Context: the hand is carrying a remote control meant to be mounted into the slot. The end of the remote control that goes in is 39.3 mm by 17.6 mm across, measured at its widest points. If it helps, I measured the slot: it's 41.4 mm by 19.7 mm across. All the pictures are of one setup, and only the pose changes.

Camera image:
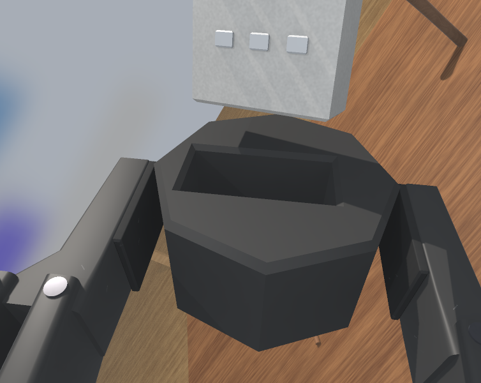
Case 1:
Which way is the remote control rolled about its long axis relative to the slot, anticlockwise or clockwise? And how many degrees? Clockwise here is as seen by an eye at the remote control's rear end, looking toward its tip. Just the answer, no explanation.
Clockwise, 21°
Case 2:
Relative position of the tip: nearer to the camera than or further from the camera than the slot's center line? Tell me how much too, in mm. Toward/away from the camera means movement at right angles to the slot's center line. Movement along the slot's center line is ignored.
Further, 12 mm
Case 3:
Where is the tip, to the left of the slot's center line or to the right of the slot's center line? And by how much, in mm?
Right, 1 mm
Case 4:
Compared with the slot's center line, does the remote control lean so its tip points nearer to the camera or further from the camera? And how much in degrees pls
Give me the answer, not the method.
Nearer, 18°
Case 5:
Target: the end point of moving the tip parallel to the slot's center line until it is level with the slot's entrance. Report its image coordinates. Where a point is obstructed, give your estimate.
(265, 148)

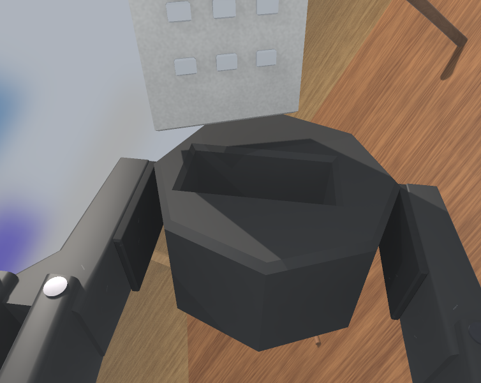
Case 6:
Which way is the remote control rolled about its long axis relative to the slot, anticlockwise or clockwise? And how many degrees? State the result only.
Anticlockwise, 21°
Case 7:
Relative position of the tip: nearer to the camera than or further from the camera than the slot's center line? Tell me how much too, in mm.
Further, 14 mm
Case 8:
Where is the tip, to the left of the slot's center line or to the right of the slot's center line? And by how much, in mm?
Left, 11 mm
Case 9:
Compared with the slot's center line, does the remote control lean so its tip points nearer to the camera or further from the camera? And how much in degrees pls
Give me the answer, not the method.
Further, 2°
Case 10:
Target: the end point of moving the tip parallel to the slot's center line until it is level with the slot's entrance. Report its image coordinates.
(223, 143)

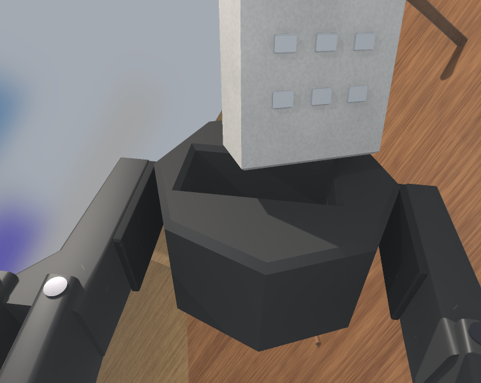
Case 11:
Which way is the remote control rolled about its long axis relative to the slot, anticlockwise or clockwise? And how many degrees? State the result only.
Anticlockwise, 24°
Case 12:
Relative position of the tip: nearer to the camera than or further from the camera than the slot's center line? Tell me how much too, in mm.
Further, 4 mm
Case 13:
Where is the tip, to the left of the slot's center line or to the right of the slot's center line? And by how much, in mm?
Right, 10 mm
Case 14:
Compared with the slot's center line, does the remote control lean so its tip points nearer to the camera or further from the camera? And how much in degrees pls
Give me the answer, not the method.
Nearer, 12°
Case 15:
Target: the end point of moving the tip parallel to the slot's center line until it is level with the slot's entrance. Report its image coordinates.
(297, 166)
